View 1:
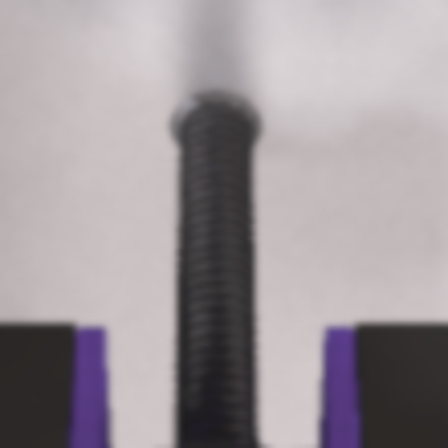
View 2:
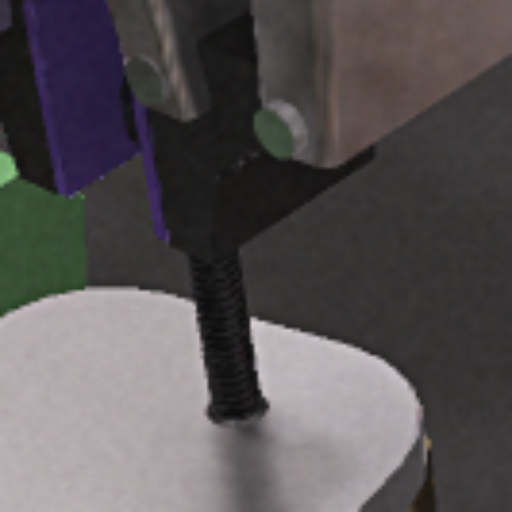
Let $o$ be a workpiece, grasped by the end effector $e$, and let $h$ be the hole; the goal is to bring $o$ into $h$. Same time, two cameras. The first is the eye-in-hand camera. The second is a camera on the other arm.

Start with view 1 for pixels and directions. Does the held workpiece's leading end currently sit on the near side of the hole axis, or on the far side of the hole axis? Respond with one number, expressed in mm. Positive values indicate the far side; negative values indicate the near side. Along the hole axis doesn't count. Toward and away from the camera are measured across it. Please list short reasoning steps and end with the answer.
View 1: tip at [216, 128], hole at [216, 127]
View 2: tip at [237, 407], hole at [237, 408]
Let g be the gap along the axis, d the offset away from view 1's camera, and s the offset to the right in view 1
s ≈ 0.0 mm
In view 1 it looks 0.1 mm out along the axis: 0.64 g + 0.77 d = 0.1
In view 2 it looks 0.1 mm out along the axis: 0.81 g - 0.38 d - 0.45 s = 0.1
Solving: g = 0.1 mm, d = 0.0 mm
Final answer: 0.0
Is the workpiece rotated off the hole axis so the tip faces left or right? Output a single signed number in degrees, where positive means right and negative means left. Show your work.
Tip at [216, 128]
20 mm back along its center line: [216, 351]
If it were straight, that would be at [216, 351]
The difference has a component of 0.0 px right
At about 17.12 px/mm, that's 0.0 / 17.12 = 0.0 mm
Its tail end leans asin(0.0 / 20) = 0° that way
Final answer: 0
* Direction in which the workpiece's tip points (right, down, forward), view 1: [0.00, -0.76, 0.65]
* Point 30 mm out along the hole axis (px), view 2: [194, 143]
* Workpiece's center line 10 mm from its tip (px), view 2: [223, 321]
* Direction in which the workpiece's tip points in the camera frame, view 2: [0.16, 0.86, 0.49]
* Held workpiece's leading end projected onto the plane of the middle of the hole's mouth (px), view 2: [237, 408]
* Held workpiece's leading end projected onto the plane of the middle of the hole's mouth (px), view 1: [216, 127]
